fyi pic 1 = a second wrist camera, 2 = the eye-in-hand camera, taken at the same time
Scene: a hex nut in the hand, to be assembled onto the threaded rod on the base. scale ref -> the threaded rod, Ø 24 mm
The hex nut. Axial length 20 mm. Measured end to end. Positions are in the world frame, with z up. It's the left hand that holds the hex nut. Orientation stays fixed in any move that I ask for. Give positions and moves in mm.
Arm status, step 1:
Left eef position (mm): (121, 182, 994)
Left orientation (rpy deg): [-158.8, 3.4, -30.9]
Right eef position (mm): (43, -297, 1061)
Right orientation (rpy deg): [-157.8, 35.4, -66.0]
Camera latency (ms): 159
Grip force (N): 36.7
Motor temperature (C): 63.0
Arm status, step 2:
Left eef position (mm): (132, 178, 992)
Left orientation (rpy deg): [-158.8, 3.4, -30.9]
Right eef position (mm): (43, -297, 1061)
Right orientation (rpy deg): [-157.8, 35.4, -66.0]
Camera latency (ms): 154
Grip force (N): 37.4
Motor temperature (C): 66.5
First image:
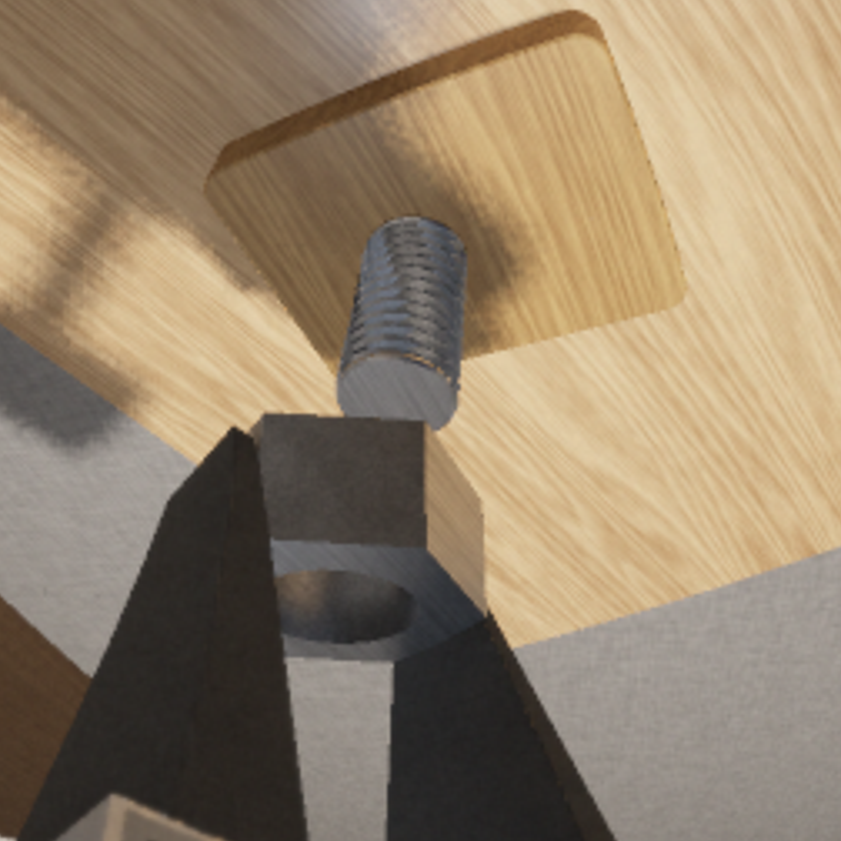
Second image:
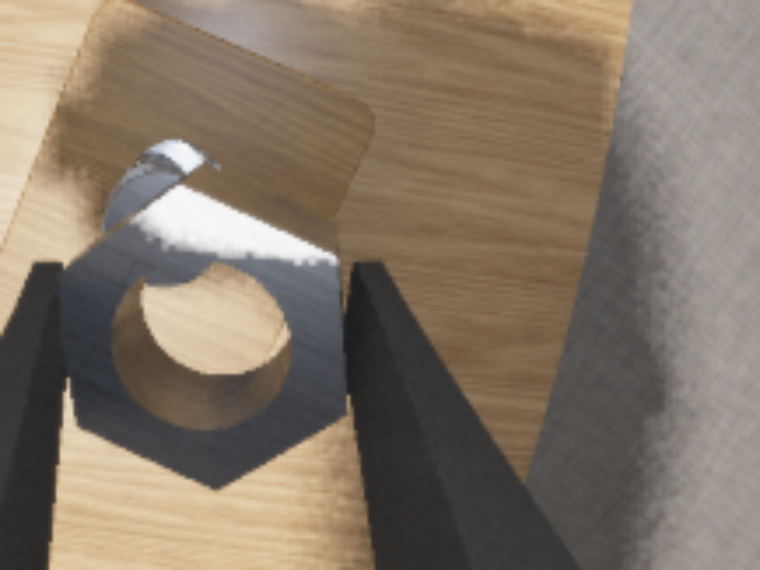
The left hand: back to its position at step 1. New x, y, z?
(121, 182, 994)
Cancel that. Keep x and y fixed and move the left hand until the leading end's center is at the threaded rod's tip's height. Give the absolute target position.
(132, 178, 962)
